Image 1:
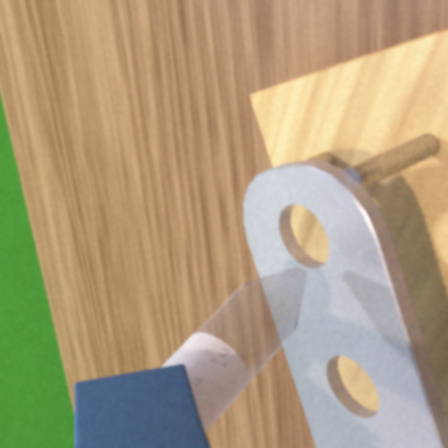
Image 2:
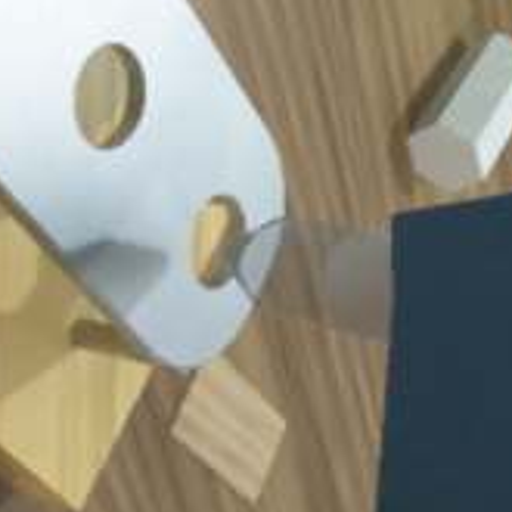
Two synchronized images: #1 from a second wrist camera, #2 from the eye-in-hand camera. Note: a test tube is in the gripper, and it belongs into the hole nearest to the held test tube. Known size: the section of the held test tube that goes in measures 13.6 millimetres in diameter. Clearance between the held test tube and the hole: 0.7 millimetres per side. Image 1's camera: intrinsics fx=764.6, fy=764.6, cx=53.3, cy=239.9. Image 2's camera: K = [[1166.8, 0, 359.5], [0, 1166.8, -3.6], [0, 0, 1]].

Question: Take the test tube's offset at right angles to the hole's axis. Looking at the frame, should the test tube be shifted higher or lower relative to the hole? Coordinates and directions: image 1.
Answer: Higher
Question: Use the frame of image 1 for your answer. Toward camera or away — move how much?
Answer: 3 mm away from the camera.
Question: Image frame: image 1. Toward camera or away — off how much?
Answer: 3 mm toward the camera.
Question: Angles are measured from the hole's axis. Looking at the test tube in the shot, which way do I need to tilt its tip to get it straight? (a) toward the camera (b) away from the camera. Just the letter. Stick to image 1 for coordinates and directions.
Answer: a
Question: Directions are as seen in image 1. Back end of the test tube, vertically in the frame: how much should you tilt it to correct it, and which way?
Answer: 16°, up
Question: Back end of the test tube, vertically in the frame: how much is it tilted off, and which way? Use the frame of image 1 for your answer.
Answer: 16°, down
